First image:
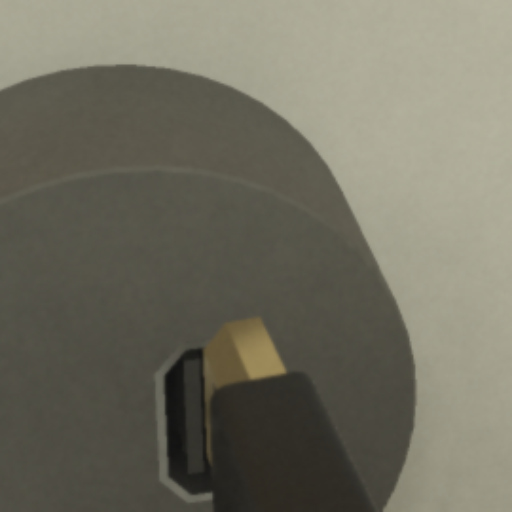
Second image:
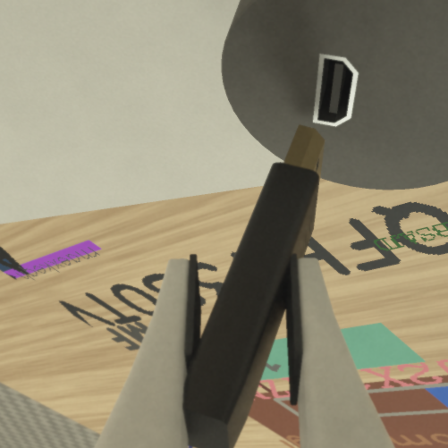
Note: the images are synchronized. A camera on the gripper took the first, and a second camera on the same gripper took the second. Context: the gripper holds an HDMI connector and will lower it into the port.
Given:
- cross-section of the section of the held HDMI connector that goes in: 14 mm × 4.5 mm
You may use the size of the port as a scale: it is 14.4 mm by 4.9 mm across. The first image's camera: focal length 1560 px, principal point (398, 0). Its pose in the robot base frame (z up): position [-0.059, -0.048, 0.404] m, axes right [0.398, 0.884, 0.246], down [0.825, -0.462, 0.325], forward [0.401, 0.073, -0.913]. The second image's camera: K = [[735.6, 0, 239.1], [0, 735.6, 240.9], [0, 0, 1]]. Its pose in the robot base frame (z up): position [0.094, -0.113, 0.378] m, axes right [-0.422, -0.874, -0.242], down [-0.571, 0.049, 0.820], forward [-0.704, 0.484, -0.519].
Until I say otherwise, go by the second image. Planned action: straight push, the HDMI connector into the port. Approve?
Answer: Not yet. Tilt the HDMI connector's tail end 5° right, pivoting on its leading end. Shift the HDMI connector 1.6 mm right and 7.5 mm toward the camera. Then guide it straight in.
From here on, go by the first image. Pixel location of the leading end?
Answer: (232, 396)
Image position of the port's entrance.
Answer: (195, 422)
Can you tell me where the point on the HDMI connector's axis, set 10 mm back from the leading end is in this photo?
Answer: (265, 474)
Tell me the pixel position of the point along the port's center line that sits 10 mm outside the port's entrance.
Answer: (211, 495)
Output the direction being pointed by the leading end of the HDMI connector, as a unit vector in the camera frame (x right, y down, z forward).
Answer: [-0.33, -0.34, 0.88]
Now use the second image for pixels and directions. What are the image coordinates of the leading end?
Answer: (309, 155)
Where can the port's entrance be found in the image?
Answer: (335, 92)
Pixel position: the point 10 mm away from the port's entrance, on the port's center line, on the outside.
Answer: (324, 138)
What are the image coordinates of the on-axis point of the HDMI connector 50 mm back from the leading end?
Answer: (205, 430)
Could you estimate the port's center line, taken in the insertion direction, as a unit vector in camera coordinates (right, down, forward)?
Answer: [0.24, -0.82, 0.52]
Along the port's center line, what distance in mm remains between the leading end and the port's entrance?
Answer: 7.9 mm
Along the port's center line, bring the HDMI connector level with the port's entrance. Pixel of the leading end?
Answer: (318, 120)
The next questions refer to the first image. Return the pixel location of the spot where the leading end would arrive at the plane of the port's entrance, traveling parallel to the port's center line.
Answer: (218, 343)
